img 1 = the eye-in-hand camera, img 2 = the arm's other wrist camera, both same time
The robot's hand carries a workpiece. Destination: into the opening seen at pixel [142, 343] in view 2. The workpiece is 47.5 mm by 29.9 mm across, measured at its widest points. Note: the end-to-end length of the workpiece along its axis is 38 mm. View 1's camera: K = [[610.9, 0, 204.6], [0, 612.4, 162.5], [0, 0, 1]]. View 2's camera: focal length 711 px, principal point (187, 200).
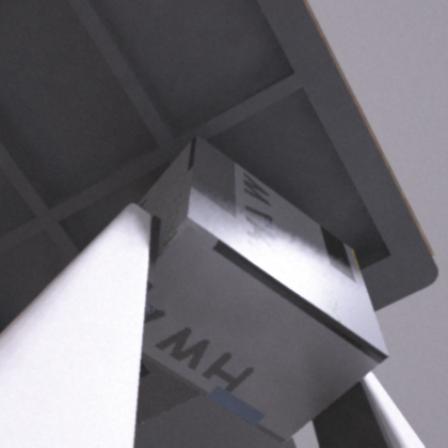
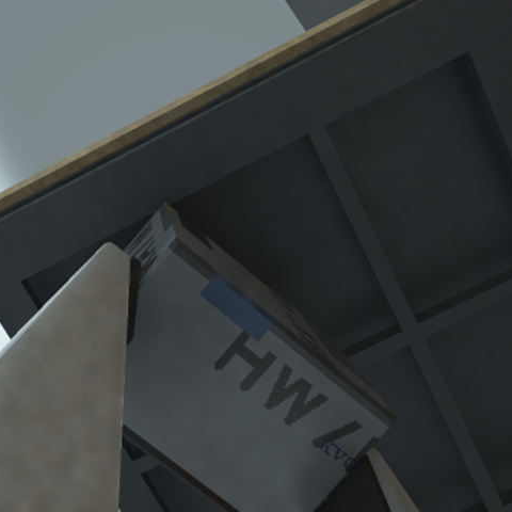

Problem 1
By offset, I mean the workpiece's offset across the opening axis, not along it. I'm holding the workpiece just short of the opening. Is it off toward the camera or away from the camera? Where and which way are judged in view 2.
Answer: It's off toward the camera.
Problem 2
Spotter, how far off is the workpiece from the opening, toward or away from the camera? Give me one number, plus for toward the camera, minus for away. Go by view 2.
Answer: +4.9 mm
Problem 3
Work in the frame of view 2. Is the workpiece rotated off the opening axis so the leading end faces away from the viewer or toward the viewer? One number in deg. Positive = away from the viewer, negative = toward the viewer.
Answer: 6
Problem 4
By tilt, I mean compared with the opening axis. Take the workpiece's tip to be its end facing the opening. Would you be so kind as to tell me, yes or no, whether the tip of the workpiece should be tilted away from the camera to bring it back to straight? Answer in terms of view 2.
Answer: No
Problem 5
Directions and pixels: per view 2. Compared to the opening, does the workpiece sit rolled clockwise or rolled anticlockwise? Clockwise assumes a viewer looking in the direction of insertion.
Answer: anticlockwise
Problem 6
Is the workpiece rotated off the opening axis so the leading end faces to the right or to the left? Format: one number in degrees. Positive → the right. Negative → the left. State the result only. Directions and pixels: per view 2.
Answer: -3
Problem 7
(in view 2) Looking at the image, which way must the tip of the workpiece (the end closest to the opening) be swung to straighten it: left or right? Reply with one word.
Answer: right
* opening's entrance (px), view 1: (289, 205)
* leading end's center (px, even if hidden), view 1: (236, 235)
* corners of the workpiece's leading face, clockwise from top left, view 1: (197, 137), (347, 248), (270, 320), (125, 222)
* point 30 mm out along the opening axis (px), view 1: (310, 266)
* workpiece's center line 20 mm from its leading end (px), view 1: (238, 286)
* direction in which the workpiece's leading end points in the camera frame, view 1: [0.03, -0.42, 0.90]
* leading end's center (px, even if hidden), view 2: (205, 326)
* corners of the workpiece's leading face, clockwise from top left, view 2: (165, 206), (328, 341), (242, 439), (77, 310)
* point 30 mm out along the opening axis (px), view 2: (138, 418)
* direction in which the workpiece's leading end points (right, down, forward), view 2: [-0.08, -0.15, 0.99]
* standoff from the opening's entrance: 3.9 mm
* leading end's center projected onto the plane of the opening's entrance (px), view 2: (204, 319)
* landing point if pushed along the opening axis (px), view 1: (235, 228)
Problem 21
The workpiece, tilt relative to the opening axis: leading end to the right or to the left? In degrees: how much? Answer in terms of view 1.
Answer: 3 degrees right
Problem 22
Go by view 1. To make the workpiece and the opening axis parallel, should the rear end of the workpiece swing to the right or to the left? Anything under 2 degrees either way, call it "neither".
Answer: right
